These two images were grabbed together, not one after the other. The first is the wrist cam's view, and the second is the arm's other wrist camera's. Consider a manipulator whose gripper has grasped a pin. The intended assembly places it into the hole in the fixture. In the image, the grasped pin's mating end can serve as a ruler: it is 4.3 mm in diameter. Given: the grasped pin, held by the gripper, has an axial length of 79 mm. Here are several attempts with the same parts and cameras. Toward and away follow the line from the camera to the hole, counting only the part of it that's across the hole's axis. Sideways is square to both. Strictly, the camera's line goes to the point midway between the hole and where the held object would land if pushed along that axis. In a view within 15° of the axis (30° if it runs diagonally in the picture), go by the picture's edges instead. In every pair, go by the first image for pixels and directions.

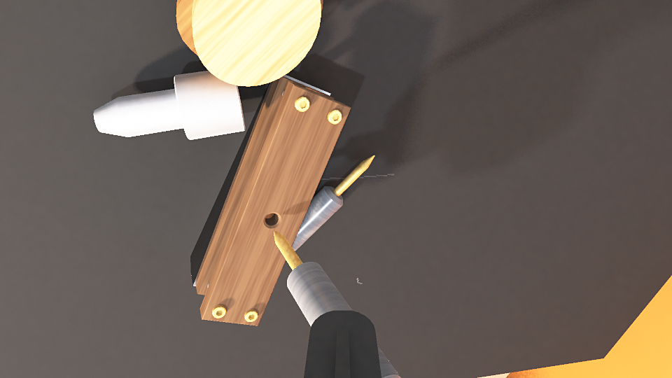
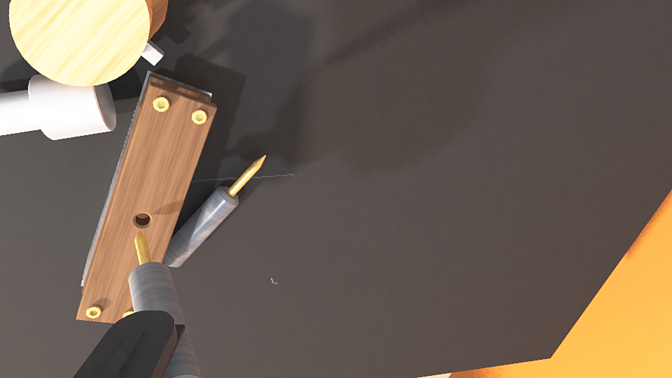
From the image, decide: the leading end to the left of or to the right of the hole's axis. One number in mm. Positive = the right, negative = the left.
-1.4
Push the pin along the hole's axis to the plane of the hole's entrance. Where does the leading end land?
x=268, y=221
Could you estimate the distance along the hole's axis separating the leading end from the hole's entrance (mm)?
8.8 mm

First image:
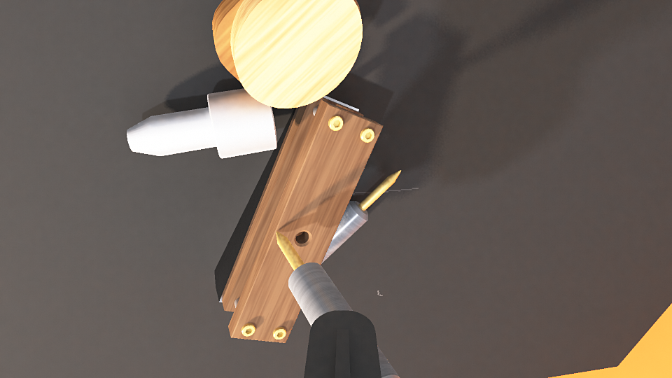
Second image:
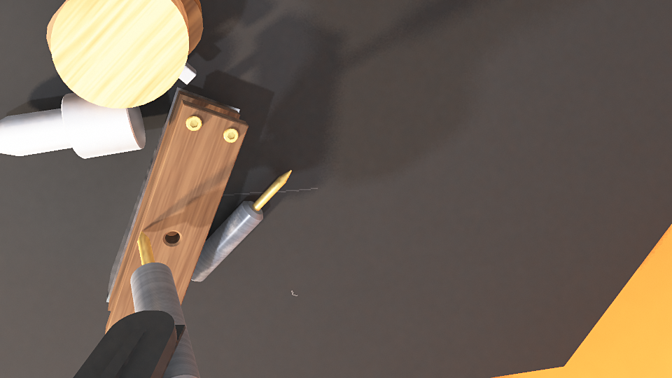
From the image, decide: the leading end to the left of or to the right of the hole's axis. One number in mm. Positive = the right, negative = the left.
-7.5
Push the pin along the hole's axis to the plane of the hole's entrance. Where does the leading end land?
x=276, y=231
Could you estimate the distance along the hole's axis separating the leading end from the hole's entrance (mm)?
0.4 mm

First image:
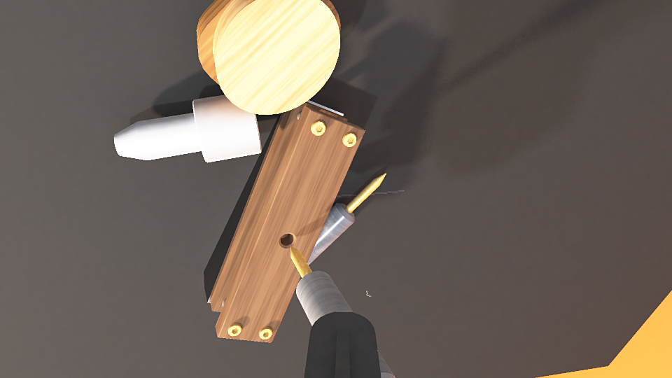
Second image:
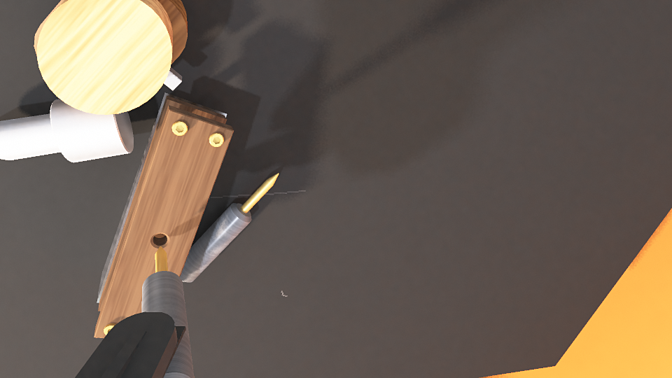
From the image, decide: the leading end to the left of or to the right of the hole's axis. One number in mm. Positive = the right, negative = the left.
0.0
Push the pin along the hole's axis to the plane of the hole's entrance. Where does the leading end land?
x=287, y=240
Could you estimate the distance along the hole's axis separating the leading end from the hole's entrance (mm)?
5.3 mm

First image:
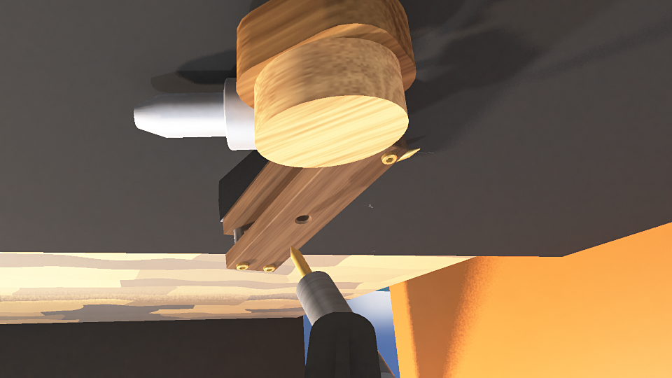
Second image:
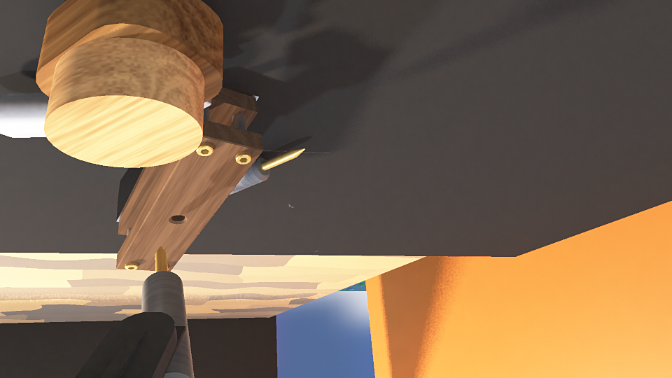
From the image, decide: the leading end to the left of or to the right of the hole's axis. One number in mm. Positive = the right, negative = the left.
-6.8
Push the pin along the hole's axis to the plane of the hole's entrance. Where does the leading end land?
x=286, y=221
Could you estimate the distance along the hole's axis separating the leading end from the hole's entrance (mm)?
11.9 mm
